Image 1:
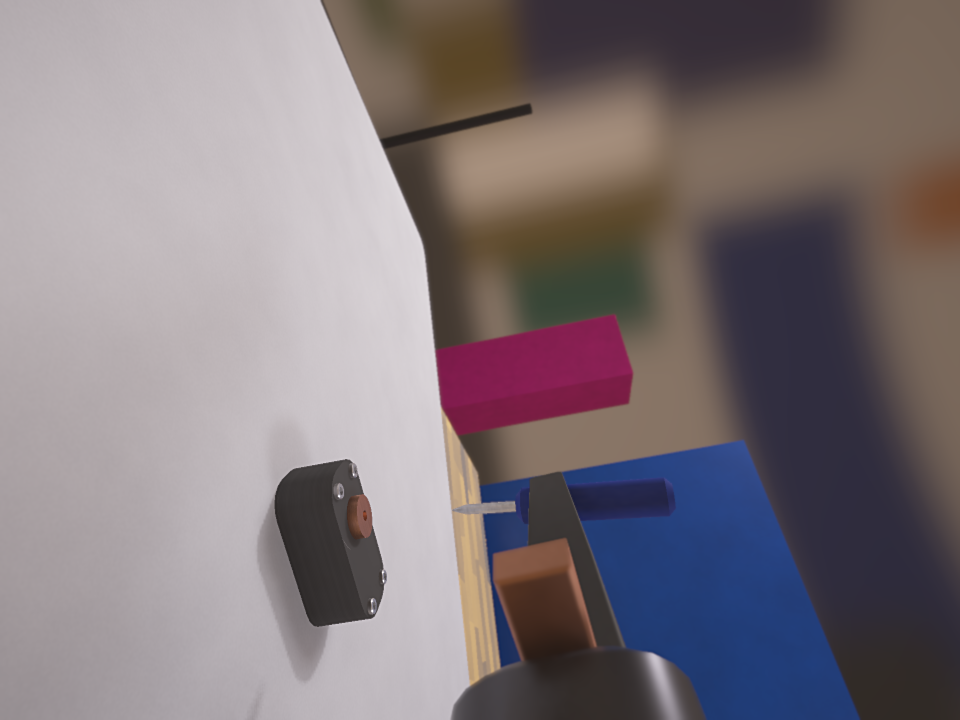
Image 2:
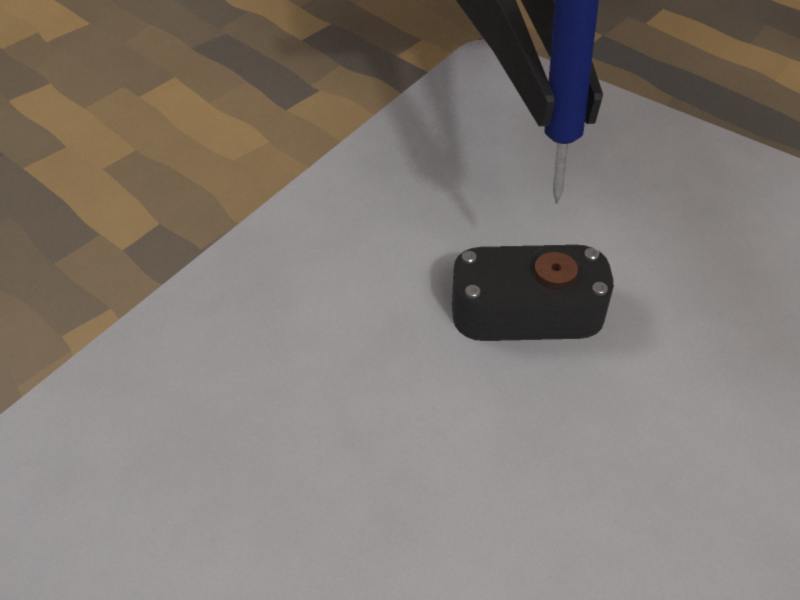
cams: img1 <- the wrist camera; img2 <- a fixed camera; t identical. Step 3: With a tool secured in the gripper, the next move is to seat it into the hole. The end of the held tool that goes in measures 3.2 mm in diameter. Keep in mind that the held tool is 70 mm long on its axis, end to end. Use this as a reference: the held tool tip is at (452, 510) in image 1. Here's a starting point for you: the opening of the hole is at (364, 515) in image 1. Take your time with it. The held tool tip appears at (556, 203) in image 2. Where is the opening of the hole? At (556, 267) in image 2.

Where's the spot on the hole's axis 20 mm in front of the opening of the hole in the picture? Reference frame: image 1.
(422, 505)

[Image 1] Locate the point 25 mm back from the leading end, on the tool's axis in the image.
(525, 505)

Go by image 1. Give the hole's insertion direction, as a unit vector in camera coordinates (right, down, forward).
[-0.98, 0.19, 0.09]

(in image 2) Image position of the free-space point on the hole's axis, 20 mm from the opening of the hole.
(564, 223)

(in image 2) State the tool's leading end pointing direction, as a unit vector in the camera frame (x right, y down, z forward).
[0.03, 0.78, 0.62]

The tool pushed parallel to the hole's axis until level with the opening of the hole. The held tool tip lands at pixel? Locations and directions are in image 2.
(545, 268)

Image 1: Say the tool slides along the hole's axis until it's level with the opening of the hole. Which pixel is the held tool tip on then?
(368, 524)

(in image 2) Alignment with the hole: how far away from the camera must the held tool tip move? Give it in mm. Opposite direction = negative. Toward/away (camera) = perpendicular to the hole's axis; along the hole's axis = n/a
1.5

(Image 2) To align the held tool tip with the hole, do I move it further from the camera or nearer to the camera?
Further

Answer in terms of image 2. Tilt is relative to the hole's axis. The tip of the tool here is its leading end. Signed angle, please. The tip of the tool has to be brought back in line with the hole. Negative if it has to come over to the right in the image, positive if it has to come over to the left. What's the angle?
3°

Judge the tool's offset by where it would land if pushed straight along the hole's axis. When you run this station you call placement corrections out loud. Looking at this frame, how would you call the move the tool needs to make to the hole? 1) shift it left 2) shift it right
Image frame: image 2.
2

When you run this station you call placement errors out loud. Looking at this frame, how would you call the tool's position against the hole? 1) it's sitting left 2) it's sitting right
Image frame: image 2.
1

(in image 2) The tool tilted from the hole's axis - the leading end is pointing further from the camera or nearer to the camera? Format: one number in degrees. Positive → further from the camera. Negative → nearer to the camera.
-10

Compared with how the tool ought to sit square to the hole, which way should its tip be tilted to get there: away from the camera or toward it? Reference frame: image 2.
Away from the camera

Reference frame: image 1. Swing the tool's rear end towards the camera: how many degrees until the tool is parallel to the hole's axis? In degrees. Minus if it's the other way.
-9

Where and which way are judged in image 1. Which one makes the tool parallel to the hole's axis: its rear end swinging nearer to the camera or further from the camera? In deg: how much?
Further, 9 deg
